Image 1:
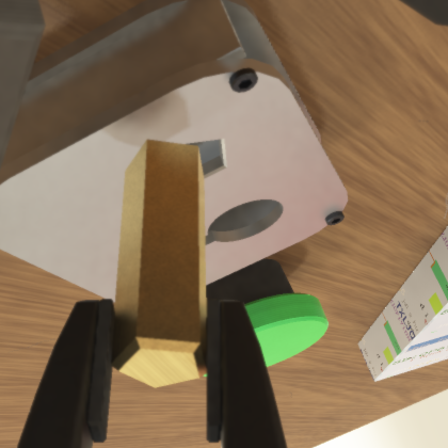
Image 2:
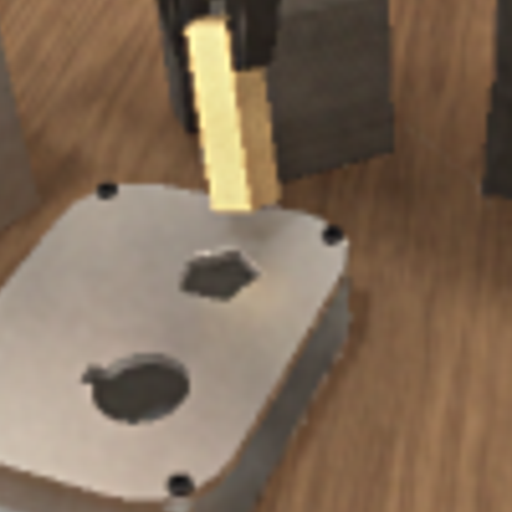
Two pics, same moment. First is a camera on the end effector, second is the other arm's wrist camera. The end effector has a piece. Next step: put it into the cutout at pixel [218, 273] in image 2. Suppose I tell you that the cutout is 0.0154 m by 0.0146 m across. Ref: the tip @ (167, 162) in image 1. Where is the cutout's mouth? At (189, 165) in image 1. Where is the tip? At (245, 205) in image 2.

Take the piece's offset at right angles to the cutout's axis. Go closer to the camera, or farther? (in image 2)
Closer.
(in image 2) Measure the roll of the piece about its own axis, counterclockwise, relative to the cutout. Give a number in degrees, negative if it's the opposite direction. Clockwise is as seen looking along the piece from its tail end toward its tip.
0
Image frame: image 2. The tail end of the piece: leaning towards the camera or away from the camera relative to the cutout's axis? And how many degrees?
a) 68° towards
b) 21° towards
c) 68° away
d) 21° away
d
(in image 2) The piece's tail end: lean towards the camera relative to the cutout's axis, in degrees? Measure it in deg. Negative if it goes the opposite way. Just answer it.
-21
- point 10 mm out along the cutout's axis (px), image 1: (206, 211)
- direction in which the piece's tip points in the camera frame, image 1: [-0.01, -0.78, 0.63]
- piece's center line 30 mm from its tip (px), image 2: (224, 54)
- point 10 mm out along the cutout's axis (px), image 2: (212, 232)
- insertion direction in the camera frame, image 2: [0.01, 0.70, 0.72]
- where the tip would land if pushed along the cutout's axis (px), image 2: (248, 229)
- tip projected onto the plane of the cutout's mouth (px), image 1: (157, 133)
